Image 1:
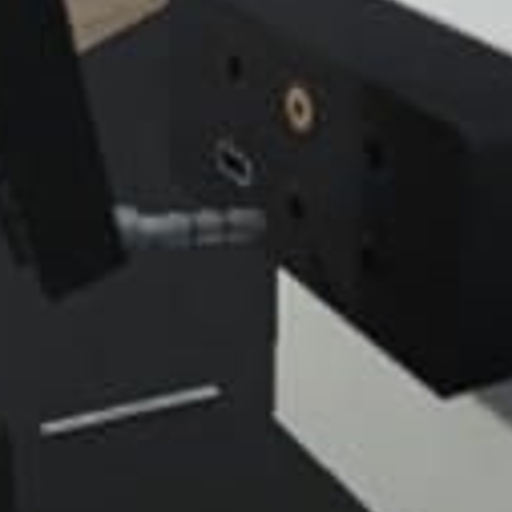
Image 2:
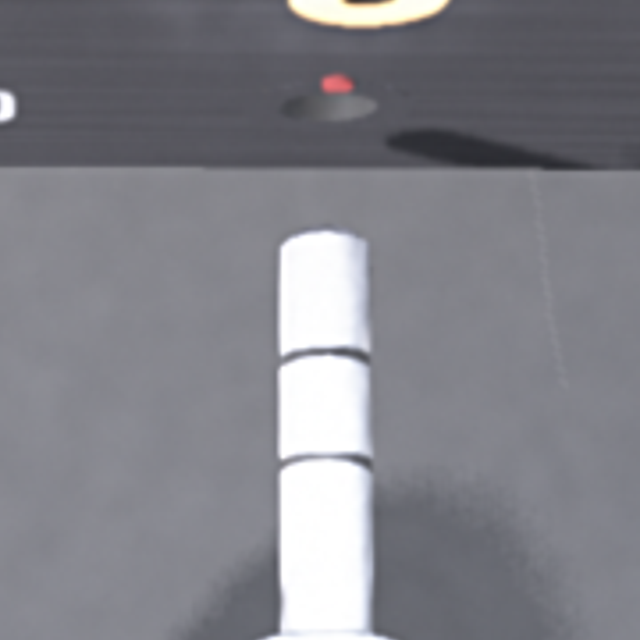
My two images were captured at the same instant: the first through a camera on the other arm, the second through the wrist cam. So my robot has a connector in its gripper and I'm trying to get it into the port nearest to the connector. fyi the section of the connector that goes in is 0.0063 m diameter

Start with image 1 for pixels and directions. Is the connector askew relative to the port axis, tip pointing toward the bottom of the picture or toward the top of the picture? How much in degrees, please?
Down, 7°

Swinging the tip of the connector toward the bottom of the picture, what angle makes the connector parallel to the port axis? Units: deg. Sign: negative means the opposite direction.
-7

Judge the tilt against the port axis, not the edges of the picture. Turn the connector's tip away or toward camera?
toward

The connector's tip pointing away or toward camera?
away

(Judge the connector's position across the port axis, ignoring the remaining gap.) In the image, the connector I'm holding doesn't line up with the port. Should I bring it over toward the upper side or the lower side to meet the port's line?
upper

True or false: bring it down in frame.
False

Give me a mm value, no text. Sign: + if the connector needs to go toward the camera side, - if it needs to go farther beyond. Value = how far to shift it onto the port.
0.7

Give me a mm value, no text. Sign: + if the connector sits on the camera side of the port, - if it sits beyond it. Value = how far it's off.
-0.7
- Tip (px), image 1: (259, 223)
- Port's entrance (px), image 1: (296, 210)
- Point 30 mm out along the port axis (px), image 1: (170, 236)
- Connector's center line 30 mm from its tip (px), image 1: (131, 232)
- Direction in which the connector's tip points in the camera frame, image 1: [0.90, 0.00, 0.44]
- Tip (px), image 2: (325, 236)
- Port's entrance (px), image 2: (328, 107)
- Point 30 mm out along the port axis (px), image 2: (329, 528)
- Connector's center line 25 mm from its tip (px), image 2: (326, 579)
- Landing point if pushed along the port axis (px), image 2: (325, 112)
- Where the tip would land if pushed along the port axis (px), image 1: (296, 215)

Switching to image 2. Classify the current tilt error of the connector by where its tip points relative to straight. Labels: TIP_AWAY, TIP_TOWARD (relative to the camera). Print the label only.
TIP_AWAY

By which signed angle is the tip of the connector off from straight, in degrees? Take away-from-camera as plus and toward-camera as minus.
+7°
